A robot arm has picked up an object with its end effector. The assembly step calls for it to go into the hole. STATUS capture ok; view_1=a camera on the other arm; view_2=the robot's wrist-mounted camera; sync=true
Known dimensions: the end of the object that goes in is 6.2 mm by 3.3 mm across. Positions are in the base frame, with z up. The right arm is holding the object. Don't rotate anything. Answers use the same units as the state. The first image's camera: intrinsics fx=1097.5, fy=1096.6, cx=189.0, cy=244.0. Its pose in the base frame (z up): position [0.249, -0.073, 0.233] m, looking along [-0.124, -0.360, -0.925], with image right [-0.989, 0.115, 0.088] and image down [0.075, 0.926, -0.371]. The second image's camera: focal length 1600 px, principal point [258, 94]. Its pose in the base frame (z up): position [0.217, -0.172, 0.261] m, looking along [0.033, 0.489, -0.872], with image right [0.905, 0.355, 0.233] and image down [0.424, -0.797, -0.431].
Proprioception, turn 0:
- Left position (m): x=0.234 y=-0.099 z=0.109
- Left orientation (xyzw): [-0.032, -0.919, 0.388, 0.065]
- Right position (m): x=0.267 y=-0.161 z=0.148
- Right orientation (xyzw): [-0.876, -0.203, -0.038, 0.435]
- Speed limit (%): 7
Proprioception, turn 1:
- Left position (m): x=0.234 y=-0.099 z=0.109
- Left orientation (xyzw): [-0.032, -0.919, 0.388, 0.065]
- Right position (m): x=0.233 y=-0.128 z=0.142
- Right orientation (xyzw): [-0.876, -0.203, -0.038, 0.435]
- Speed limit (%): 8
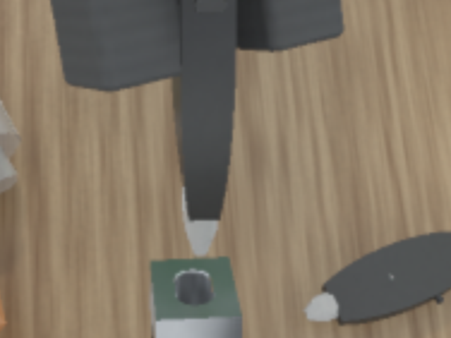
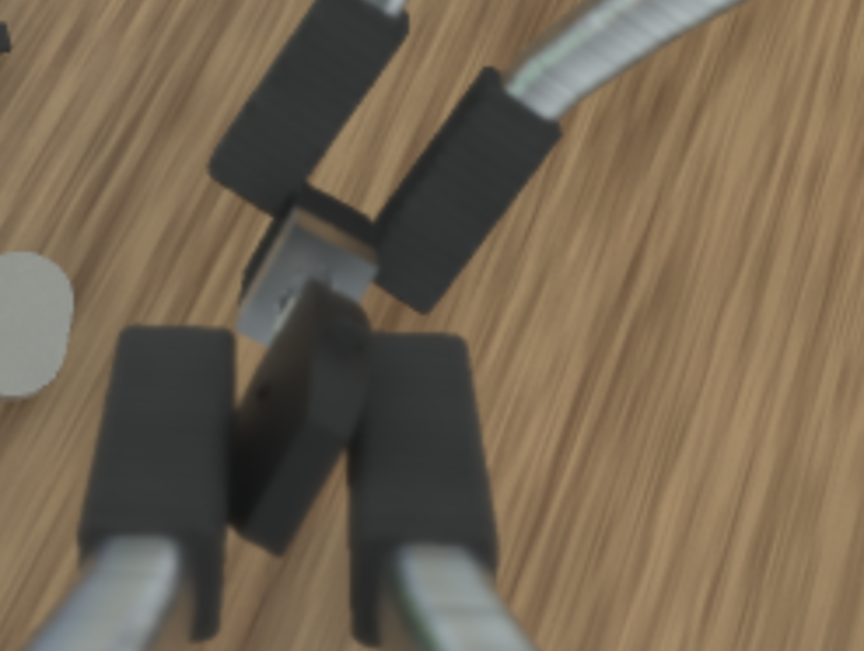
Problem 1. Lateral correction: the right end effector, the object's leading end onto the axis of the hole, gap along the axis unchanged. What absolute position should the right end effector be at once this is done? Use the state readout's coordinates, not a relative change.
x=0.234 y=-0.128 z=0.142
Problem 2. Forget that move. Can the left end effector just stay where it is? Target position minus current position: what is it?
x=0.000 y=0.000 z=0.000
